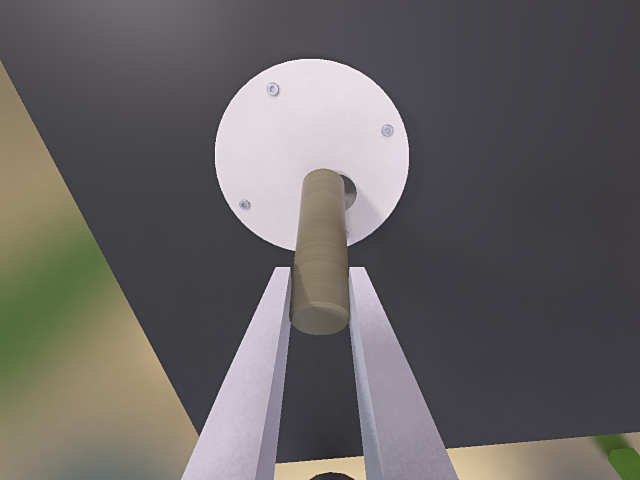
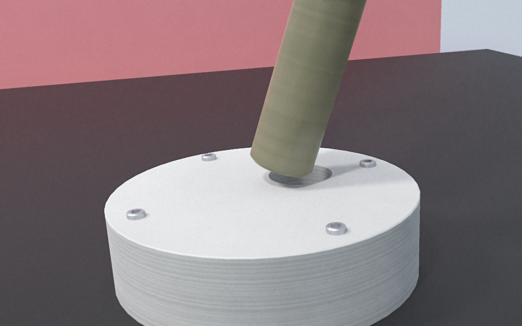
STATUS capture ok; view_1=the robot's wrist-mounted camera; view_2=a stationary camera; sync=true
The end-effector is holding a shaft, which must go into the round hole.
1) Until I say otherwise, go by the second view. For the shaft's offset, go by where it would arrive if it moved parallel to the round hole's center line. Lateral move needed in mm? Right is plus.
6.2 mm
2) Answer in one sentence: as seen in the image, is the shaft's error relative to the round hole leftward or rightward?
Its error is leftward.
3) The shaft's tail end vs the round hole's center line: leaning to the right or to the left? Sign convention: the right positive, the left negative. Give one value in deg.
19
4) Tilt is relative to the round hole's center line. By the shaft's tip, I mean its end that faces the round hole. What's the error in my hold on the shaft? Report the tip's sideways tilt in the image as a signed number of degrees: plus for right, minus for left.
-19°
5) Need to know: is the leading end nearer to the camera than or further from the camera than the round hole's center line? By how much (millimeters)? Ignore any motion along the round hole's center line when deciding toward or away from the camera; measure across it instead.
Nearer, 6.9 mm
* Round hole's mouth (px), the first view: (336, 194)
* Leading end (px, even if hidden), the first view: (323, 185)
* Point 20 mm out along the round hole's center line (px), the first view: (338, 209)
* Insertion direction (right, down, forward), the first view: [0.00, -0.46, 0.89]
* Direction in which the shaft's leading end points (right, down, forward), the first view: [0.02, -0.72, 0.69]
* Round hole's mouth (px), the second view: (300, 174)
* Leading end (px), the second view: (280, 164)
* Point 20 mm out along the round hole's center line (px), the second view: (297, 113)
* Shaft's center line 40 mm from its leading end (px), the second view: (318, 39)
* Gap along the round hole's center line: 5.6 mm
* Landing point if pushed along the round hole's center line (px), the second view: (281, 182)
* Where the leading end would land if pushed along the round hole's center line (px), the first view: (323, 181)
